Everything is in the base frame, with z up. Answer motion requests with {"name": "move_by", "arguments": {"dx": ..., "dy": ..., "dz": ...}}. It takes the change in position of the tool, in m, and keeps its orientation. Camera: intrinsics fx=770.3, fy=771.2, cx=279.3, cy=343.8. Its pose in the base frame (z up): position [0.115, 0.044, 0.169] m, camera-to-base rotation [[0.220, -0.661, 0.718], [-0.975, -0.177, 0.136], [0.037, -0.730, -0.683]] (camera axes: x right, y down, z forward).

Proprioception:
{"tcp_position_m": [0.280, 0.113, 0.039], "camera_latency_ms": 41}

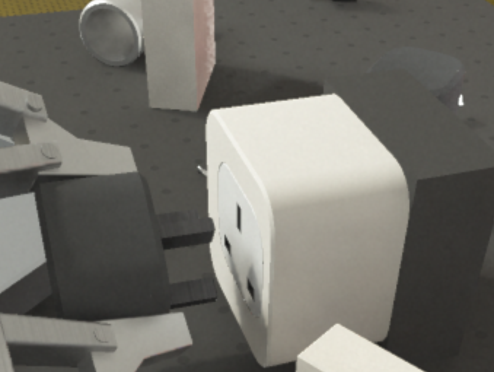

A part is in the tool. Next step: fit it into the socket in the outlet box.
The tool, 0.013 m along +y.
{"name": "move_by", "arguments": {"dx": 0.000, "dy": 0.013, "dz": 0.000}}
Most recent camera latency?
41 ms
